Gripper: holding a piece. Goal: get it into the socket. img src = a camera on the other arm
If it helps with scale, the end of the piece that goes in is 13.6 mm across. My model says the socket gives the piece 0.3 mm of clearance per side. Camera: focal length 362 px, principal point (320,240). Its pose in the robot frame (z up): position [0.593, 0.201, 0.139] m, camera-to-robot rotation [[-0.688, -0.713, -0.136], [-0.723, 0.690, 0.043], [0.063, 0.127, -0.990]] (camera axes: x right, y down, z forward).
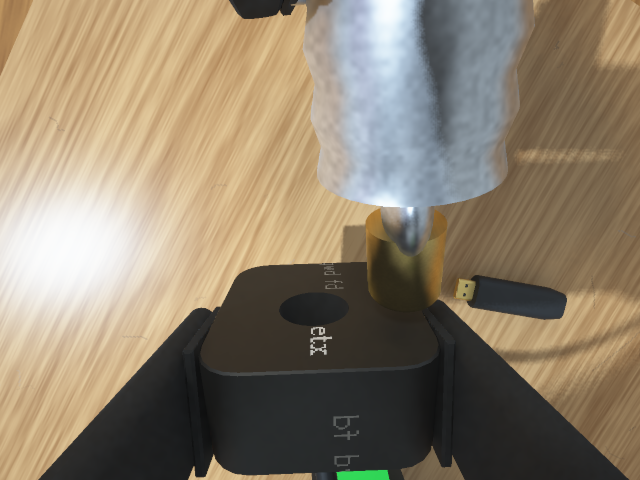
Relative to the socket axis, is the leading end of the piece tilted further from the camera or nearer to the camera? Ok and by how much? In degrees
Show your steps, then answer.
If it were straight, the piece would be seen about 65° from end-on
It's seen about 50° from end-on
Its back end leans 65 - 50 = 15° nearer to the camera, so its leading end points further from the camera
Final answer: further, 15°
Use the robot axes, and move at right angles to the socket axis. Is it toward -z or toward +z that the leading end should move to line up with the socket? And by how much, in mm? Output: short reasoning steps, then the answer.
Move to the right ≈ -17.6 mm, along [-0.67, -0.72, 0.17]
Move further from the camera ≈ 1.2 mm, along [0.02, -0.24, -0.97]
z: -17.6 × 0.17 + 1.2 × -0.97 = -4.2 mm
Final answer: -z, 4.2 mm
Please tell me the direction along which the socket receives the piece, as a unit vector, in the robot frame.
[-0.74, 0.65, -0.18]
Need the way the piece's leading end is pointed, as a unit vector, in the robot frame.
[-0.74, 0.53, -0.41]
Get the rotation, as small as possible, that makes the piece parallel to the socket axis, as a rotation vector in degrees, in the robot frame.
[10, 10, -5]
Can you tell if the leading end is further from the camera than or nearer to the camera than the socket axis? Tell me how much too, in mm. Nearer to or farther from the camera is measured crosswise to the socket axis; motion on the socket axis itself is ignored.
nearer, 1.2 mm
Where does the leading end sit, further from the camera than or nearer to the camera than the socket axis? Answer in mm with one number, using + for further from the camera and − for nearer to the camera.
-1.2
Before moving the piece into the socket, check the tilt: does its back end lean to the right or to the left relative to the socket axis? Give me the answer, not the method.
left
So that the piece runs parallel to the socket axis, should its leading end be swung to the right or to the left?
left
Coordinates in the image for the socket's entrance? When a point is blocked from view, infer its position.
(314,307)
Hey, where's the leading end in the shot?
(403,288)
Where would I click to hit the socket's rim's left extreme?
(279,306)
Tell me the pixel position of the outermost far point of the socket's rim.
(317,292)
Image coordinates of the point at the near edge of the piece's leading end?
(407,312)
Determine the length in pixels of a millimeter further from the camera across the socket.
2.4
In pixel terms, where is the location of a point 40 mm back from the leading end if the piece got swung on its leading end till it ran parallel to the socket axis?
(413,58)
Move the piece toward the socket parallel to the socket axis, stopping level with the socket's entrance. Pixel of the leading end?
(402,312)
